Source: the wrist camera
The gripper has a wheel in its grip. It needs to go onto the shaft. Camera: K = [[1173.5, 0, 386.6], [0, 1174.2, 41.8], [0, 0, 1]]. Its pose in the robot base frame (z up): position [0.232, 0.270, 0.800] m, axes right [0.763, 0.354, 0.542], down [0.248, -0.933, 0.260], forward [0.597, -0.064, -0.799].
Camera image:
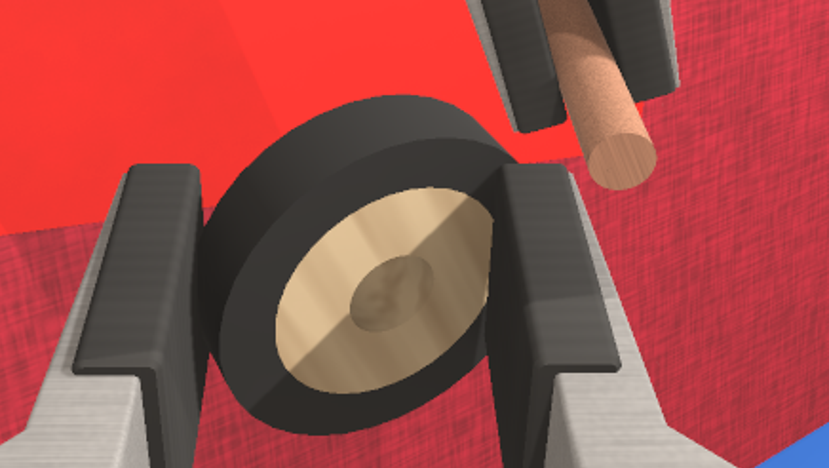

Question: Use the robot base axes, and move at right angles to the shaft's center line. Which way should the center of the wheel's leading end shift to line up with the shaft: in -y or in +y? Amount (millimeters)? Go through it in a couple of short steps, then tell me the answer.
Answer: Move right ≈ 35.4 mm, along [0.65, 0.55, 0.52]
Move away from the camera ≈ 10.4 mm, along [0.67, -0.75, -0.04]
y: 35.4 × 0.55 + 10.4 × -0.75 = 11.7 mm
Answer: 11.7 mm +y
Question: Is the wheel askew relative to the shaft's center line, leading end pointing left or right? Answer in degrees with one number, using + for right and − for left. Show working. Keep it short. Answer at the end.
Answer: Leading end at (353, 241)
10 mm back along its center line: (392, 293)
If it were straight, that would be at (356, 297)
The difference has a component of 34.4 px right
At about 8.86 px/mm, that's 34.4 / 8.86 = 3.9 mm
Its tail end leans asin(3.9 / 10) = 23° that way, so its leading end points left
Answer: -23
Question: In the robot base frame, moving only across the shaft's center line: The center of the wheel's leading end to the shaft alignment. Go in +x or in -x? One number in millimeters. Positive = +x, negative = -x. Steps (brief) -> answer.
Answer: Move right ≈ 35.4 mm, along [0.65, 0.55, 0.52]
Move away from the camera ≈ 10.4 mm, along [0.67, -0.75, -0.04]
x: 35.4 × 0.65 + 10.4 × 0.67 = 30.0 mm
Answer: +30.0
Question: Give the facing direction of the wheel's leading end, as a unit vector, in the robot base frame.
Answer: [-0.01, 0.22, -0.98]
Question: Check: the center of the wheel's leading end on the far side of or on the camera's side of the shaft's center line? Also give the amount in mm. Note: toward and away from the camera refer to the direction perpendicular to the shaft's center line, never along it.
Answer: 10.4 mm to the camera's side
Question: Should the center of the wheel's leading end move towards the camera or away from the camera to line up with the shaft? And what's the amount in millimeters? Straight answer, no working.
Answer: 10.4 mm away
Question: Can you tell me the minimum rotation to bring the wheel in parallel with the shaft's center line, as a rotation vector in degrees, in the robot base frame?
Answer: [10, -21, -5]
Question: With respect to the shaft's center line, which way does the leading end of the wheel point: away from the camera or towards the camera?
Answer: Towards
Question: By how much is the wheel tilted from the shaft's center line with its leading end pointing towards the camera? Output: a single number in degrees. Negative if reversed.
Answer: +8
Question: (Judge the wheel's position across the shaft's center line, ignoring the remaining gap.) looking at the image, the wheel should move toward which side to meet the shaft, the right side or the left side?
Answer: the right side
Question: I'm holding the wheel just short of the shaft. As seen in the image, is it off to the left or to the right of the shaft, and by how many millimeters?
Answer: To the left, 35.4 mm
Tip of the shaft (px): (622, 161)
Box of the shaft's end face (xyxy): [588, 133, 656, 189]
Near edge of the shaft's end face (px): (618, 133)
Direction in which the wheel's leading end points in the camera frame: [-0.45, -0.46, 0.76]
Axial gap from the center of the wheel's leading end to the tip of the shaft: 18.0 mm
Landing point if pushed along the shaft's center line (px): (349, 156)
